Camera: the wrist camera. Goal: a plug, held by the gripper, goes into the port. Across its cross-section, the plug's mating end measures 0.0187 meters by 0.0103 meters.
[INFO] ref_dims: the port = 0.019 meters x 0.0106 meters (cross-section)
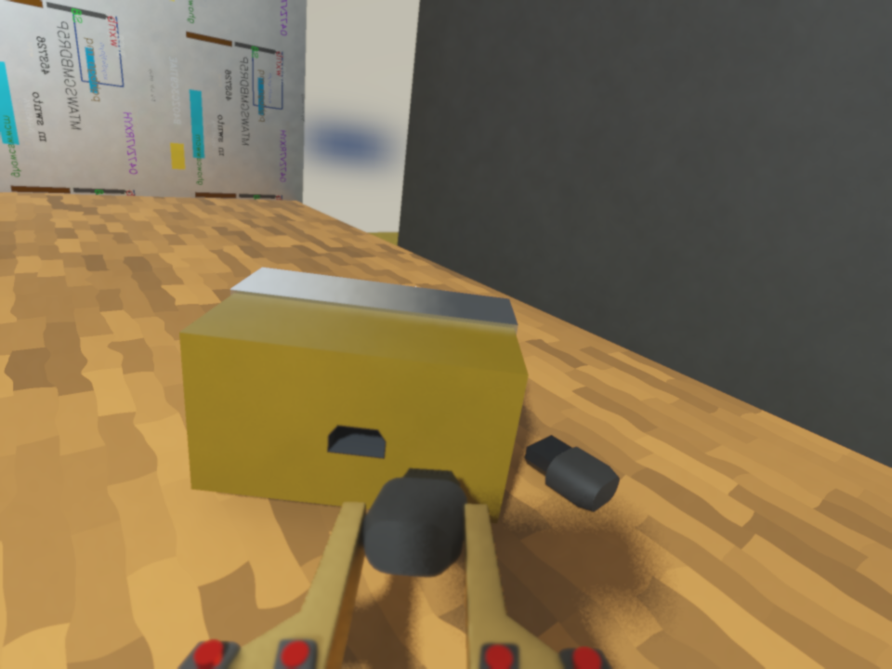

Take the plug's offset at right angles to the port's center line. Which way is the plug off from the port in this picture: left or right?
right
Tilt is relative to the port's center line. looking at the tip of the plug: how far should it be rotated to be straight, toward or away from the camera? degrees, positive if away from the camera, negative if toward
-14°
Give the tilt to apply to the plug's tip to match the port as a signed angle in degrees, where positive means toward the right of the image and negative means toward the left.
-8°
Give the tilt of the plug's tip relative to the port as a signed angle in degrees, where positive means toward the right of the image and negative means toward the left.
+8°
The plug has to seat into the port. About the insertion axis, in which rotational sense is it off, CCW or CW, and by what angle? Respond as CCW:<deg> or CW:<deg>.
CCW:7
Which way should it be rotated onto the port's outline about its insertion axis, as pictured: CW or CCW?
CW
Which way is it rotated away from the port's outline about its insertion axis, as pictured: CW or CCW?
CCW
